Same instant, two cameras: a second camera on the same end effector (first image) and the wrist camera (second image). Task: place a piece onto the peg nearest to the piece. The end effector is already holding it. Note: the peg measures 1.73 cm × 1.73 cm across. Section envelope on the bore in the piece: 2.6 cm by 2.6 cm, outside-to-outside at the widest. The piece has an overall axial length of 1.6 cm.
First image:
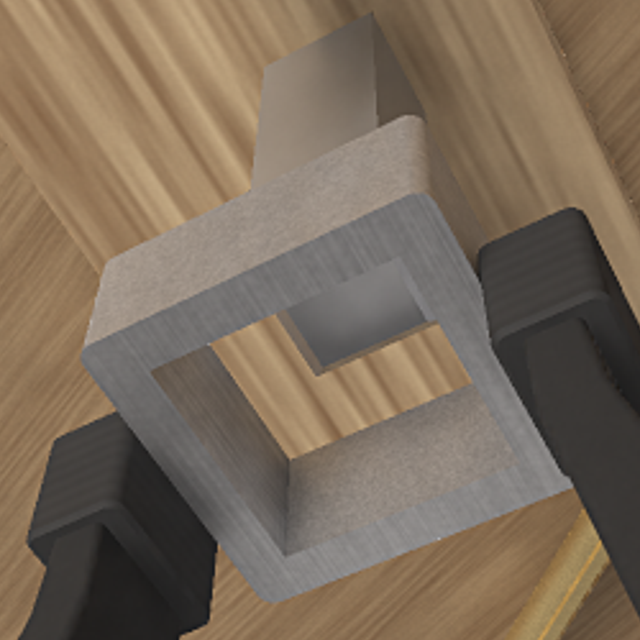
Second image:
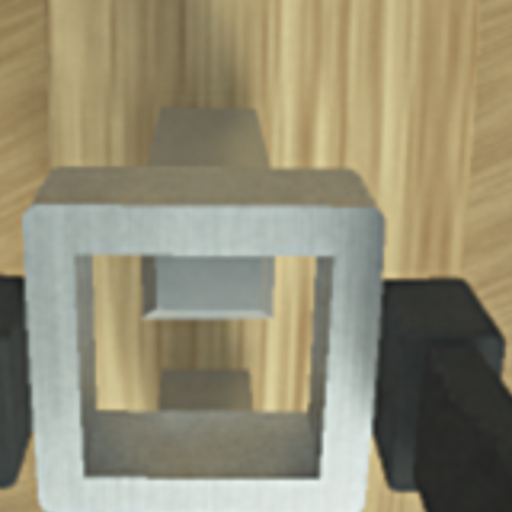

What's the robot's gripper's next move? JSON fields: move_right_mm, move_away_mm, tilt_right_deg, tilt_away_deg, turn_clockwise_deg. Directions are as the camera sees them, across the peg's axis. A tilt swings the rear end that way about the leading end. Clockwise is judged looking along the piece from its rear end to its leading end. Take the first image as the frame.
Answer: {"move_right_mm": 1.0, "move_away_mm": 3.0, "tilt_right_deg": 0, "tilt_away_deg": 0, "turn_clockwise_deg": 0}
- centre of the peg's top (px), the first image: (347,300)
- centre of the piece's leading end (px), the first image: (338,326)
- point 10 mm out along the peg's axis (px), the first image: (347,349)
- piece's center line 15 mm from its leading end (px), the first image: (338,410)
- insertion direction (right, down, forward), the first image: [0.02, -0.57, 0.82]
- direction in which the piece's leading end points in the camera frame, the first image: [0.02, -0.57, 0.82]
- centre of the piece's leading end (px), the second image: (203,314)
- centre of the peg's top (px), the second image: (208,261)
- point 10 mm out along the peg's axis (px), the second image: (208,289)
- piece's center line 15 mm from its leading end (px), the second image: (203,368)
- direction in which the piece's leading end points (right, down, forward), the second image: [0.01, -0.26, 0.96]
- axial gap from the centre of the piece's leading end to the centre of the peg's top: 10.2 mm
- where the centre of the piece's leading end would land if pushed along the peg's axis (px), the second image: (203,284)
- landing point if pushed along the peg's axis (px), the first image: (338,276)
